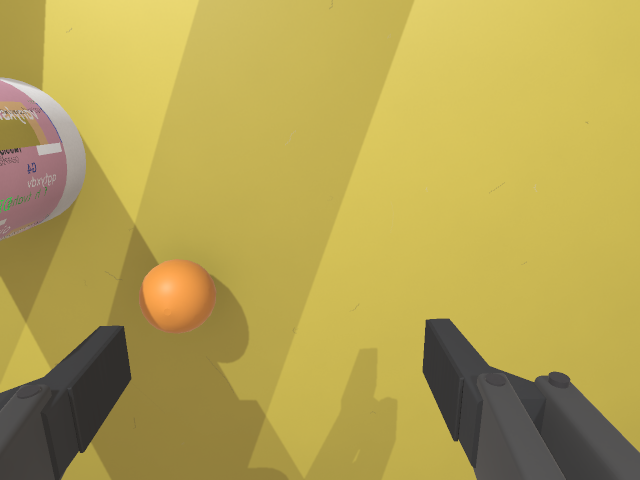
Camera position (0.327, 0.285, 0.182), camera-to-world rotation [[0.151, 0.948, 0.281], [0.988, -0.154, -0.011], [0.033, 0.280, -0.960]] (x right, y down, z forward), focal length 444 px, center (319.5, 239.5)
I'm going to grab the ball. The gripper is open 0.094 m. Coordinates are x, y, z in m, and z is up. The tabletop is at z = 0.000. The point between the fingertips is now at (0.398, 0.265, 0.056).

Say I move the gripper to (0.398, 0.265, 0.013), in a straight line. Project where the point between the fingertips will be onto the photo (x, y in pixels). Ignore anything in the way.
(283, 295)

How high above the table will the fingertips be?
0.013 m

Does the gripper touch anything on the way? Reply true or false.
true
